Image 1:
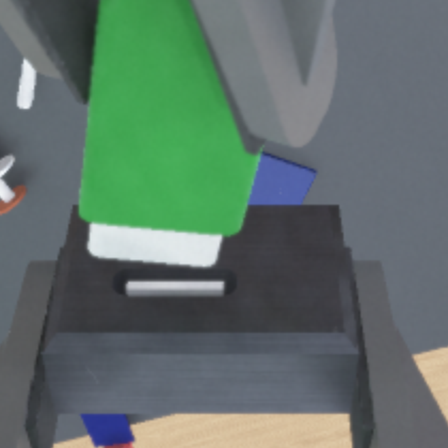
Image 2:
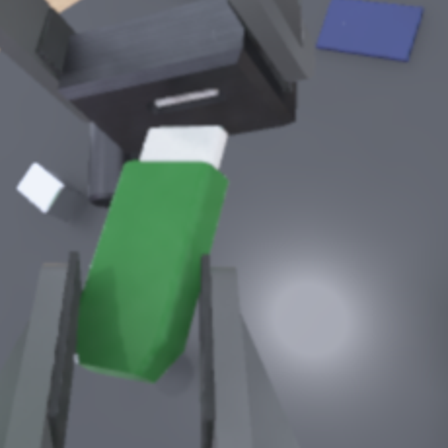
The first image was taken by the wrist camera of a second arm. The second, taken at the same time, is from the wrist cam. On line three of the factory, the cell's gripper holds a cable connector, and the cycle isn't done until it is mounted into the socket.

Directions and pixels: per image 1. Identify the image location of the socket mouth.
(175, 281)

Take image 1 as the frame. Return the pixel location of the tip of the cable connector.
(152, 250)

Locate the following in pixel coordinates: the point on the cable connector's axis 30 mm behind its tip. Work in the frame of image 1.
(185, 73)

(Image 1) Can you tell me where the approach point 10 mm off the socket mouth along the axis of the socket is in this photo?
(171, 232)

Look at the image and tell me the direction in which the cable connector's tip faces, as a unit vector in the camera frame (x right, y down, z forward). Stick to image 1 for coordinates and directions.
[-0.18, 0.79, 0.59]

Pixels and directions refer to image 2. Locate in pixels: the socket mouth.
(185, 102)

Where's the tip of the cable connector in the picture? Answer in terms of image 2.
(187, 131)

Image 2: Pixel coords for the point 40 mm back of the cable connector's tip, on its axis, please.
(125, 339)

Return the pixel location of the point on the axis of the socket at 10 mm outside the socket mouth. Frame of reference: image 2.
(179, 145)

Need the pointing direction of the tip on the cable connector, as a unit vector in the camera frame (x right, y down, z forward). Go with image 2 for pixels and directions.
[0.27, -0.85, 0.45]

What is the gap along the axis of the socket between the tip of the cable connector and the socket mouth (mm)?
8 mm

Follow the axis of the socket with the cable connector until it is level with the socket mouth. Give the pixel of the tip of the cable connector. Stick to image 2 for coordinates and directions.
(192, 95)

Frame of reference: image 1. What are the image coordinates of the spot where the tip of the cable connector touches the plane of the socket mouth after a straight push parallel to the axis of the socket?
(156, 291)

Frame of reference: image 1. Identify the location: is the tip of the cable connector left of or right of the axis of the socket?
left

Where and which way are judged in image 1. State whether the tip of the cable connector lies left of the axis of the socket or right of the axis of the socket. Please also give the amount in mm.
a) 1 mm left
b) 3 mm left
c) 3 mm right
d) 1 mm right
b

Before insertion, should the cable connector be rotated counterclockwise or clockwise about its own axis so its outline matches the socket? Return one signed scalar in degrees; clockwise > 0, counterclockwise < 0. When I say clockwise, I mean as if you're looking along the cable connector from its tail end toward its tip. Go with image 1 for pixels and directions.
2

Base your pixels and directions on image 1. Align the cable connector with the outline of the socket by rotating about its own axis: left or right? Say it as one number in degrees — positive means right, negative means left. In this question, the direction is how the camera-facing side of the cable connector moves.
-2

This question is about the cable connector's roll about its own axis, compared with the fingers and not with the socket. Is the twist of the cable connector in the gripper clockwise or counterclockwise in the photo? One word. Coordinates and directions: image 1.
counterclockwise

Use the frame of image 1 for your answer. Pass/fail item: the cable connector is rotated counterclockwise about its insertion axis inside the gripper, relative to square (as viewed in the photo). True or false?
True

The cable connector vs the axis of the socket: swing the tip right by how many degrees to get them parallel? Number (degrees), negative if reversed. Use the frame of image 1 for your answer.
10

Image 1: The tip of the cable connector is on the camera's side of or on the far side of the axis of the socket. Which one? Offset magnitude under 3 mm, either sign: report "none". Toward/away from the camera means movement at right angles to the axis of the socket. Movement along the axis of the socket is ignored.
none

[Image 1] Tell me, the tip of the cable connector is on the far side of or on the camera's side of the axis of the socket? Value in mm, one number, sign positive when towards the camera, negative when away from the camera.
1

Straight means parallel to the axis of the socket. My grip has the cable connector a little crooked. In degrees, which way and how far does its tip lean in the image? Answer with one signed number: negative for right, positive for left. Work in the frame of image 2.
-9°

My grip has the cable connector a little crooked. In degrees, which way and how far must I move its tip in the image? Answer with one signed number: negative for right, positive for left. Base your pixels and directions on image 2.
9°
